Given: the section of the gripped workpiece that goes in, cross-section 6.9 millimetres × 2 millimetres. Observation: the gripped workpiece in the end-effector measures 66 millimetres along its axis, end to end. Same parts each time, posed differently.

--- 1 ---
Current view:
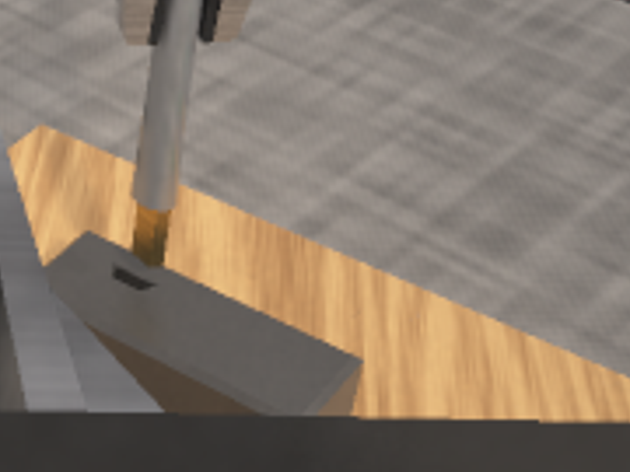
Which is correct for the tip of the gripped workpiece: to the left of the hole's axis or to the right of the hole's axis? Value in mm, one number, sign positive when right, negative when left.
2.0
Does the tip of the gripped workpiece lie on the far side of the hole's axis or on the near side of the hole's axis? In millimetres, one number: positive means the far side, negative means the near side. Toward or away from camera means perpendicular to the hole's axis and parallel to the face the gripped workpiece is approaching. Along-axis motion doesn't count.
-0.5
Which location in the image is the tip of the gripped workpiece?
(145,258)
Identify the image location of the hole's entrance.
(130,278)
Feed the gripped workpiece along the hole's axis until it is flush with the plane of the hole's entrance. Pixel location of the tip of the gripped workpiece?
(143,281)

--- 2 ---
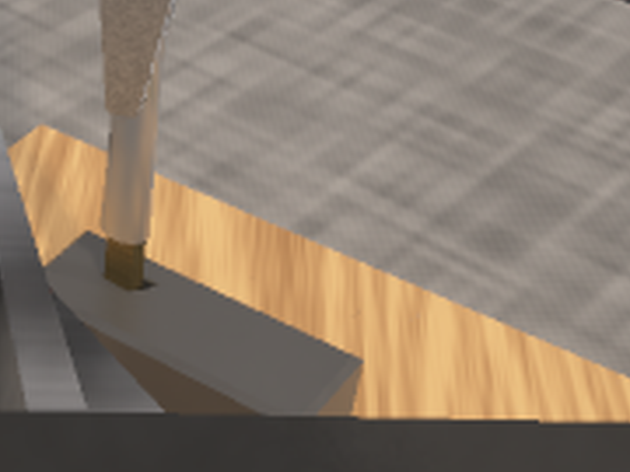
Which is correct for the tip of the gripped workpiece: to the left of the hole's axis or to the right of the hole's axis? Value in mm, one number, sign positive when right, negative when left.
-1.6
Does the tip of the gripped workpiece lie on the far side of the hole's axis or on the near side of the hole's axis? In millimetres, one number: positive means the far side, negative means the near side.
-1.4
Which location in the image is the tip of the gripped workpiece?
(120,282)
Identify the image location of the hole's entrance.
(130,278)
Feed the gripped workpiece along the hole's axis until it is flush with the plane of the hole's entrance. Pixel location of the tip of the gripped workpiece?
(120,283)

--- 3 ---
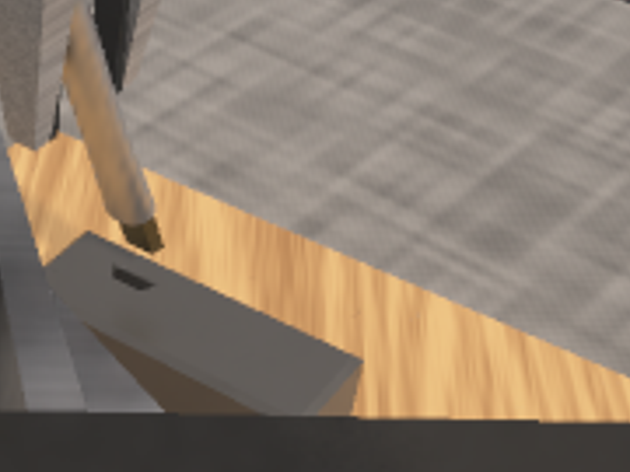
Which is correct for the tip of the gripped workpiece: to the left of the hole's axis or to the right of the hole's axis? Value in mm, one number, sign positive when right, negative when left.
1.4
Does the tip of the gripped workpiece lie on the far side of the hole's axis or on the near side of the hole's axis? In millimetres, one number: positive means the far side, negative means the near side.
-0.9
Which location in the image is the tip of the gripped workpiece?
(142,243)
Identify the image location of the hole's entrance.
(130,278)
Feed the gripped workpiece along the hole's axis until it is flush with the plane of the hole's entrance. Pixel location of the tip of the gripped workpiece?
(139,282)

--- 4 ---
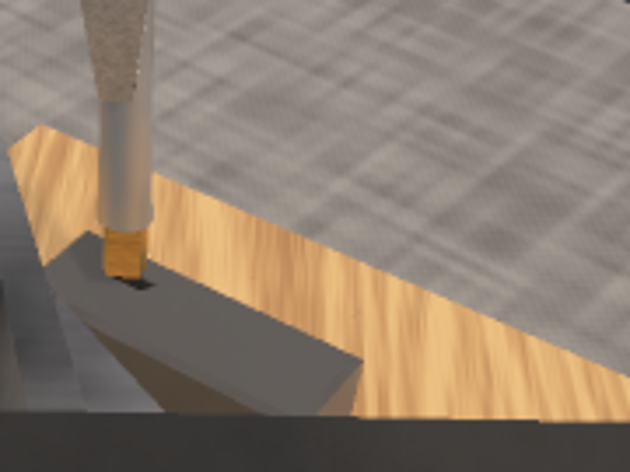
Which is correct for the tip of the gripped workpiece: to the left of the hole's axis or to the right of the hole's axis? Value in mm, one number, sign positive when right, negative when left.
-1.1
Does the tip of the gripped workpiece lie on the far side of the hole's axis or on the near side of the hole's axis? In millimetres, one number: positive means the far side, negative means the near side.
-8.0
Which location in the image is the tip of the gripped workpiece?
(124,272)
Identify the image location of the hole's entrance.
(130,278)
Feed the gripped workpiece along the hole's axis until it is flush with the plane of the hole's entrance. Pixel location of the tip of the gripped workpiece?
(121,310)

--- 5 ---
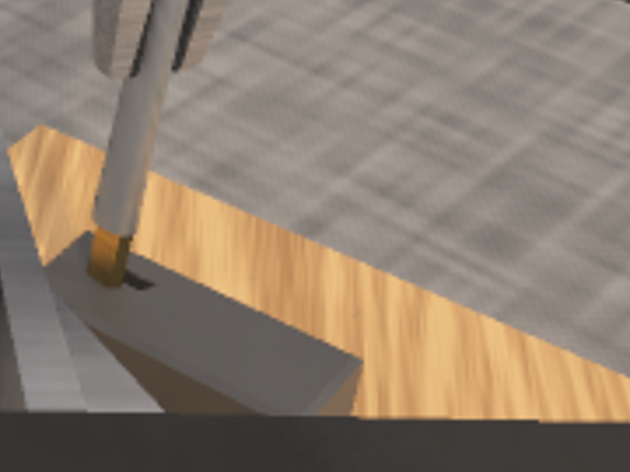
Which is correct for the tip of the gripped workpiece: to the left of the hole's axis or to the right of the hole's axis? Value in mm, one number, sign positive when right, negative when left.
-4.6
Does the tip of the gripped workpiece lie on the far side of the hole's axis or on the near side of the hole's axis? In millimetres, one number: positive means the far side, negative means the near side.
-1.2
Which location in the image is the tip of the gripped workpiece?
(101,279)
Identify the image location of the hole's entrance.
(130,278)
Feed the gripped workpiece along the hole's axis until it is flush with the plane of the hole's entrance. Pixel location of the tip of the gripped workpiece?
(101,281)

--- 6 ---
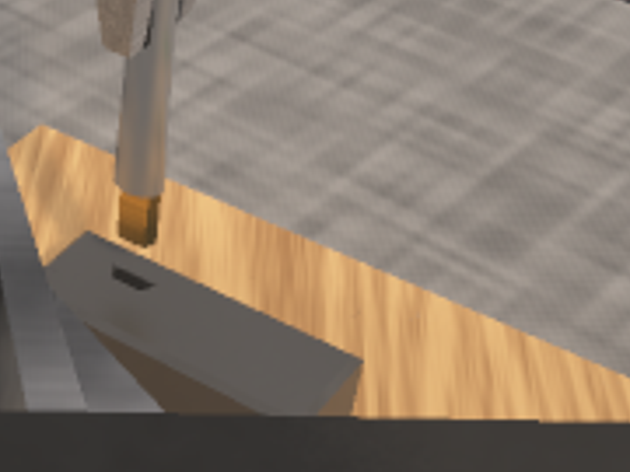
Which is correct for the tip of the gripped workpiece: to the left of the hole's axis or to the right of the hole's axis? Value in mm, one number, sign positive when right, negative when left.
0.0
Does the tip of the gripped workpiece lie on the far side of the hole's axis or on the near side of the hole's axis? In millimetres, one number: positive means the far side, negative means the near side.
0.0
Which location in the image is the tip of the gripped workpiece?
(134,239)
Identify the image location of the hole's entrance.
(130,278)
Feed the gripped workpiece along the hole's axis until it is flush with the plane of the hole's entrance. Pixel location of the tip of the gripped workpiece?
(130,278)

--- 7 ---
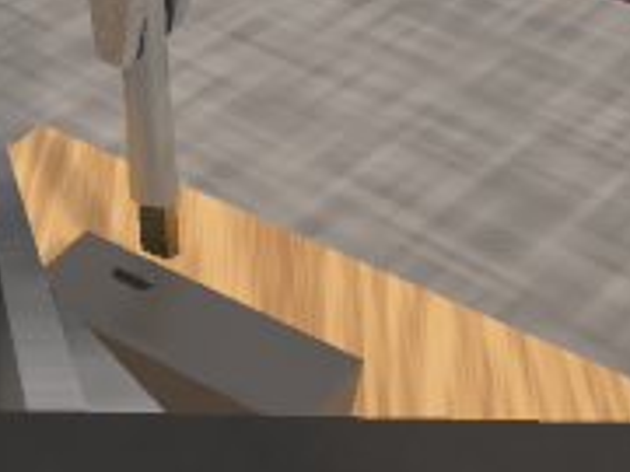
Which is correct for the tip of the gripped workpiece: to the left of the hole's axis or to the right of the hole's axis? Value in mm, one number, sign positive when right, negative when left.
4.0
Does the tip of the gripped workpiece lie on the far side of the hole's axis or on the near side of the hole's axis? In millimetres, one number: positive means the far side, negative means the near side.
4.0
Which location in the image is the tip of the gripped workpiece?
(158,252)
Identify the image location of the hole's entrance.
(130,278)
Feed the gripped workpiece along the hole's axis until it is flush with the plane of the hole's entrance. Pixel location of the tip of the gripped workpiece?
(157,264)

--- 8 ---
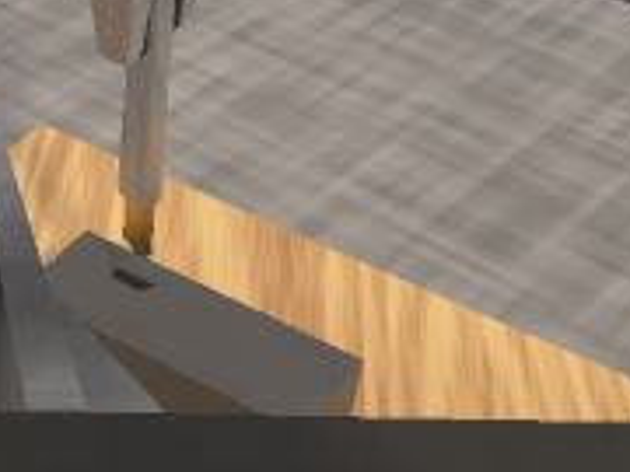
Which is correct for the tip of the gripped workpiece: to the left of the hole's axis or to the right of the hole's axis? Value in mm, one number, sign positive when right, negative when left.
0.3
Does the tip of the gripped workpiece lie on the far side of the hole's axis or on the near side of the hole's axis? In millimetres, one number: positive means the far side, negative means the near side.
-2.3
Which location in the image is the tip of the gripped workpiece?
(135,245)
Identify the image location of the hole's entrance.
(130,278)
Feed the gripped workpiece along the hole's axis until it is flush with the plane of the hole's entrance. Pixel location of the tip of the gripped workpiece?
(132,287)
